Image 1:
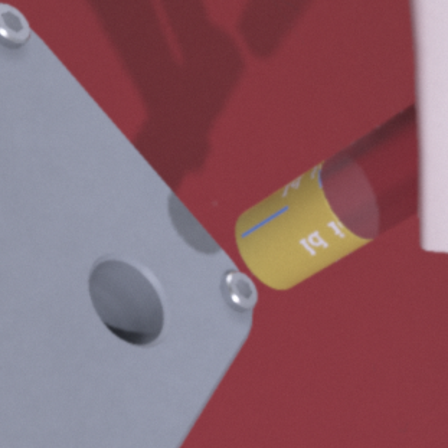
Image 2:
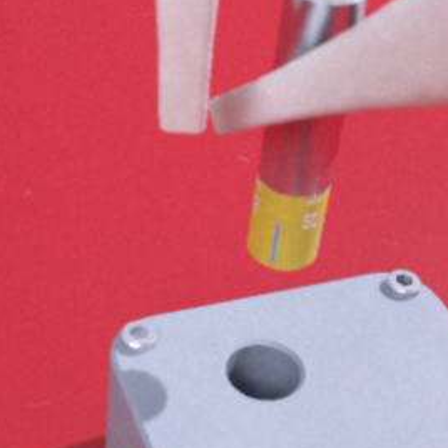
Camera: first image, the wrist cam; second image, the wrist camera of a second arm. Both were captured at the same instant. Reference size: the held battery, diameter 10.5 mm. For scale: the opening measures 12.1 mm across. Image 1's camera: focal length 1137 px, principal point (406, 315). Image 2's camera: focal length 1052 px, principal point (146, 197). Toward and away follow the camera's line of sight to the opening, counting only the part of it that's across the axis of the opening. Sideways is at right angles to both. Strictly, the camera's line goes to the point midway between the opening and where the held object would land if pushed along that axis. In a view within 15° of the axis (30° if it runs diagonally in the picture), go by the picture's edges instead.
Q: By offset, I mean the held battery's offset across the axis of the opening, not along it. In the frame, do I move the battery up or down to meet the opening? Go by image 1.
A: up
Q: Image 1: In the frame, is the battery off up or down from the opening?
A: down
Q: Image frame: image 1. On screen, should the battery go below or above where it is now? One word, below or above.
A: above
